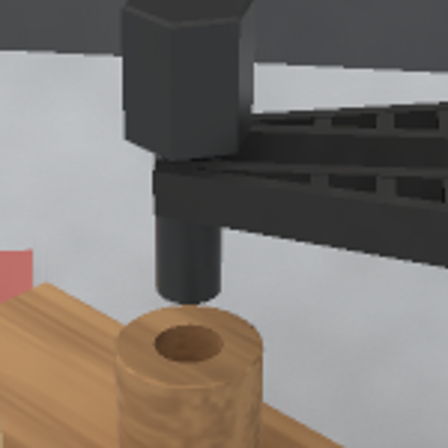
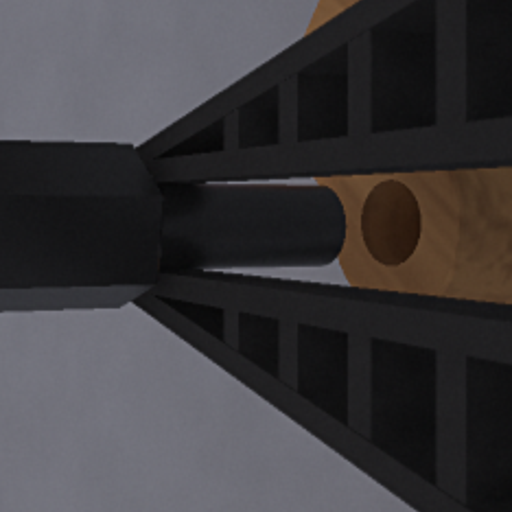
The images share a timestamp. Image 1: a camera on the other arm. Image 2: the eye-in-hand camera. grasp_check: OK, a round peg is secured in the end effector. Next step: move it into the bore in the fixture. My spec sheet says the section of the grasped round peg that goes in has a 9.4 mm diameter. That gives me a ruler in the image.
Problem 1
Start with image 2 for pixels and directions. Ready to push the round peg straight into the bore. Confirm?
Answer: Yes. It's lined up and straight, so slide it straight in.

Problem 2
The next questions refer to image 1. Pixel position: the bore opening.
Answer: (188, 343)

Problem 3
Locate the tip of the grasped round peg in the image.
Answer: (188, 287)

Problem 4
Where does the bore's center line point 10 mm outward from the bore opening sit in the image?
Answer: (188, 285)

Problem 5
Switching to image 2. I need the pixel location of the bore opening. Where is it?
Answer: (389, 222)

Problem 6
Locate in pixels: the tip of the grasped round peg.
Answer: (319, 225)

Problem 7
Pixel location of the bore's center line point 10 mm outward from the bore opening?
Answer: (317, 223)

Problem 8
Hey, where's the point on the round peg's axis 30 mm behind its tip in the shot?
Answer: (77, 227)

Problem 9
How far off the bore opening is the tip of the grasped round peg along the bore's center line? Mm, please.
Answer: 9.9 mm

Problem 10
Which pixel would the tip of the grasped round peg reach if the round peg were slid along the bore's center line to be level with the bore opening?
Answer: (390, 225)

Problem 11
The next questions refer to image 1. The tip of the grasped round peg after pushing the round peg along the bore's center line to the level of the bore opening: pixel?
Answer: (189, 344)
